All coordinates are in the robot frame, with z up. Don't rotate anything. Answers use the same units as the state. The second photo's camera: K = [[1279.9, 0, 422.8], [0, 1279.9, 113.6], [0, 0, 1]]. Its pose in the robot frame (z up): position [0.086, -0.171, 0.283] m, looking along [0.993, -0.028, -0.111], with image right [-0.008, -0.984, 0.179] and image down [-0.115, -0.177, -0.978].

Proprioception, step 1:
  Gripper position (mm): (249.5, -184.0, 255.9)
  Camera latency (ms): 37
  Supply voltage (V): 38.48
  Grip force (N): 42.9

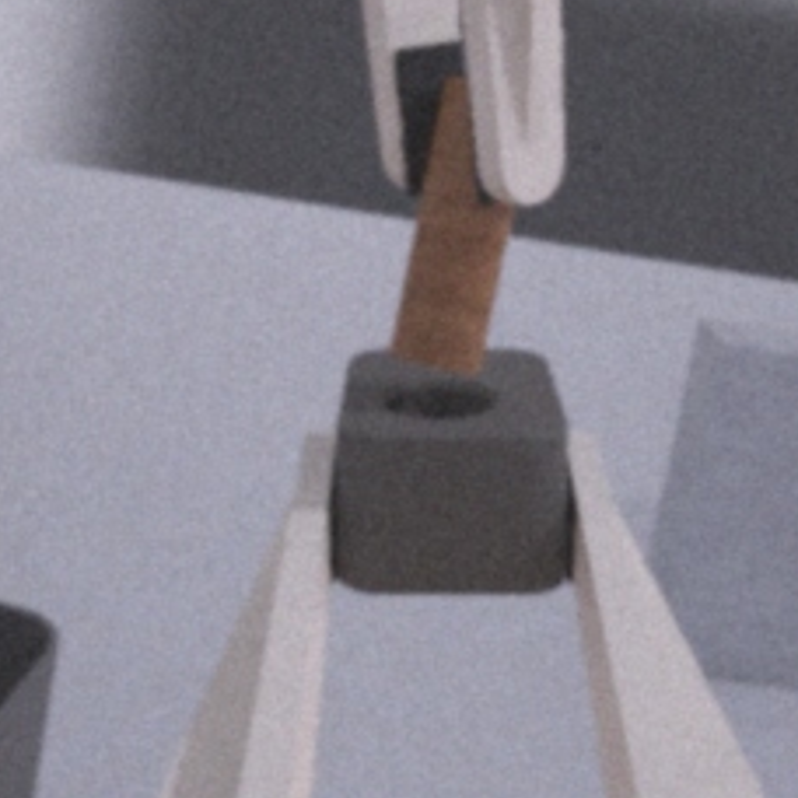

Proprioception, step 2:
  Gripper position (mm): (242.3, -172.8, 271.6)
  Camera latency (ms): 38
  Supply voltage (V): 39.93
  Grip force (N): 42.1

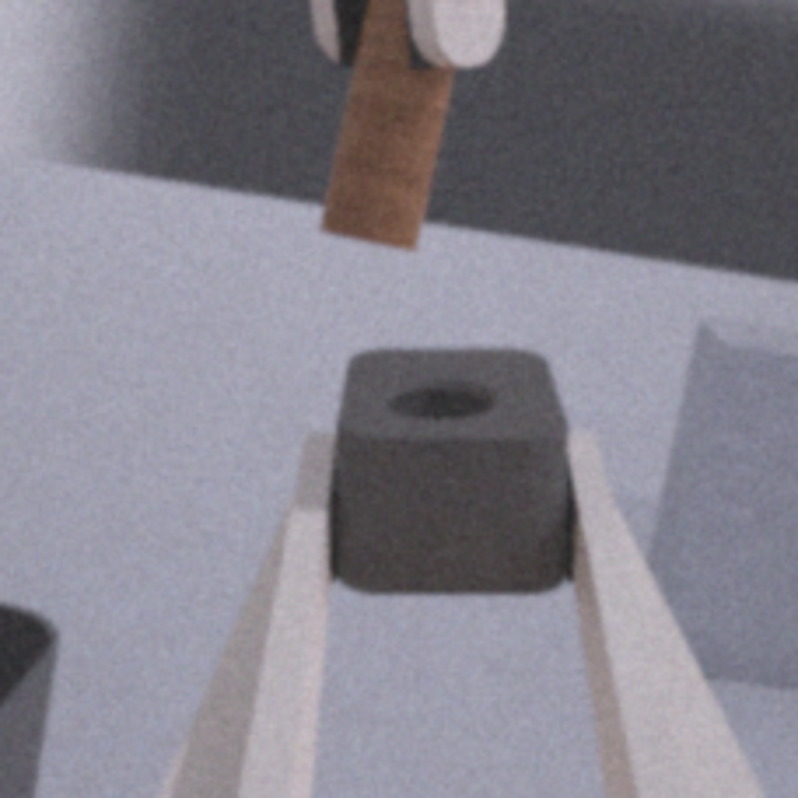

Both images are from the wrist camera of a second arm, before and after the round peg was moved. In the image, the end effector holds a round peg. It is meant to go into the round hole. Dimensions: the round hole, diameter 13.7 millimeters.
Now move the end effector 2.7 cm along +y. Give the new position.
(242.3, -145.8, 271.6)

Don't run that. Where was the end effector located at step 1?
(249.5, -184.0, 255.9)
